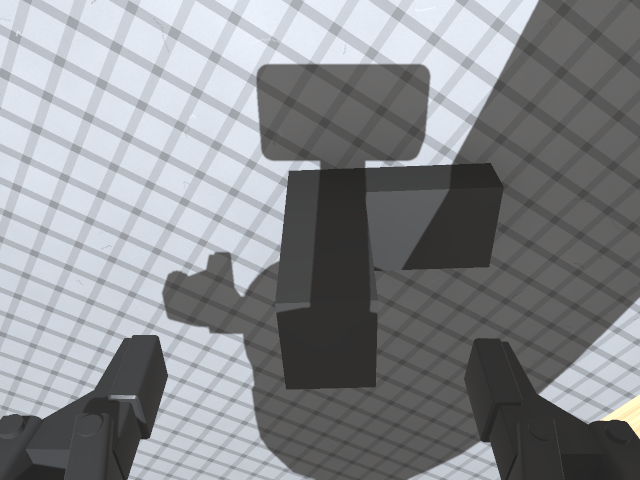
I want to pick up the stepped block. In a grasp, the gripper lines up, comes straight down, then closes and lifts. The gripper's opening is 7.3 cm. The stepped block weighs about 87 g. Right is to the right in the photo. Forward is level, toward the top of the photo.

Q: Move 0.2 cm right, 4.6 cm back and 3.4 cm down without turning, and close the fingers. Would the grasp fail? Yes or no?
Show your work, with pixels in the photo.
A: Open fingertips: (218, 372) and (431, 374)
Their height above the table: 5.5 cm
Way in: clear.
Between the pads: nothing. They close 0.7 cm to the side of it.
Answer: Yes

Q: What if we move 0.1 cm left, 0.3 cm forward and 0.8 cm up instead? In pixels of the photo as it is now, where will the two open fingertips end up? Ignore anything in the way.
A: (147, 373) and (472, 376)

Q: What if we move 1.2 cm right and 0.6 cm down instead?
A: (216, 336) and (508, 339)

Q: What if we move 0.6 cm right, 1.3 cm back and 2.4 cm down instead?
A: (212, 324) and (463, 326)

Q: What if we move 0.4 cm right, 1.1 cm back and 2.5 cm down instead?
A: (204, 317) and (455, 319)

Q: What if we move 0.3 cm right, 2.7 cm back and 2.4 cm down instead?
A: (208, 357) and (447, 359)

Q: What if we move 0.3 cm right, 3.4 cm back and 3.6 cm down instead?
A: (216, 342) and (435, 345)

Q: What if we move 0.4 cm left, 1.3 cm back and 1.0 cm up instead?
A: (148, 423) and (453, 426)
